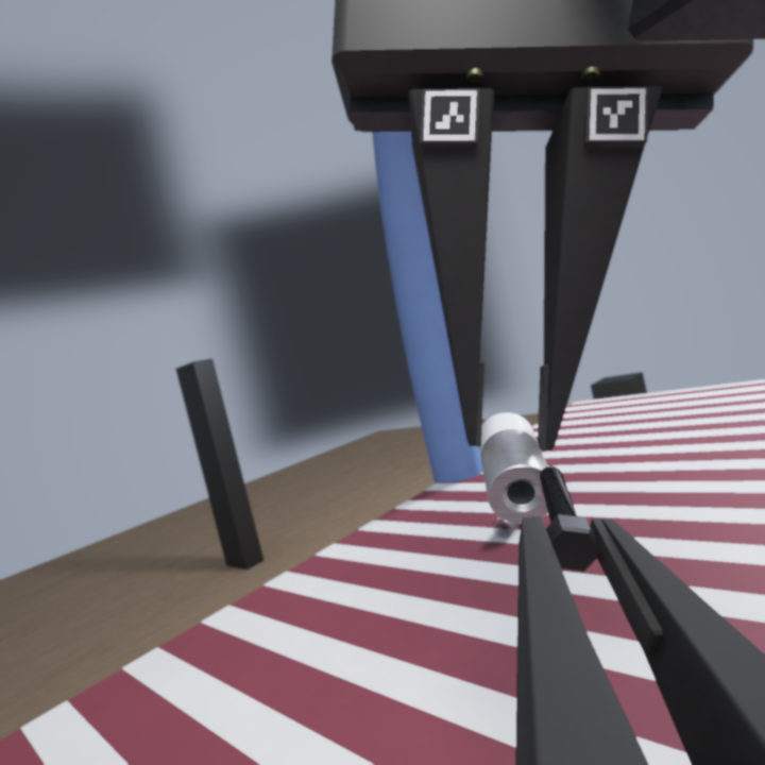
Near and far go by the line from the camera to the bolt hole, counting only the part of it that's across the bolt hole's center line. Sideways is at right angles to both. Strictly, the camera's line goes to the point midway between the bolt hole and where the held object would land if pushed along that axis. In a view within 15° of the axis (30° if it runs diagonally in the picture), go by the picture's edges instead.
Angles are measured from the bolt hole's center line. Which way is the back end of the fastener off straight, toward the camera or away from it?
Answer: Toward the camera, by 9°.

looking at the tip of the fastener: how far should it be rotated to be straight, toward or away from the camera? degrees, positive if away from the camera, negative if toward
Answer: -9°

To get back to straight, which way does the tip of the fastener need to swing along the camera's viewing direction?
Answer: Toward the camera

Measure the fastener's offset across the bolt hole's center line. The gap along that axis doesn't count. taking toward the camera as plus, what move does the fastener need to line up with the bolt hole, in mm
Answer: -3.8 mm

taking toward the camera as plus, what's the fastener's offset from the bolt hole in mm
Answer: +3.8 mm

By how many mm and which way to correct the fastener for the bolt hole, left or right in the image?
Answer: 8.9 mm left

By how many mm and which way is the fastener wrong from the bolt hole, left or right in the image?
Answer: 8.9 mm right

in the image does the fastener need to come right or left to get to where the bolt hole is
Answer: left

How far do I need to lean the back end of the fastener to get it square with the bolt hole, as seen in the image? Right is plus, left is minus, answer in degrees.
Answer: 3°

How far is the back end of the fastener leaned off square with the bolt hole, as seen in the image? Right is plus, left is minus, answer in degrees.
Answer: -3°

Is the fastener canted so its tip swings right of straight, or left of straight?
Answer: Right
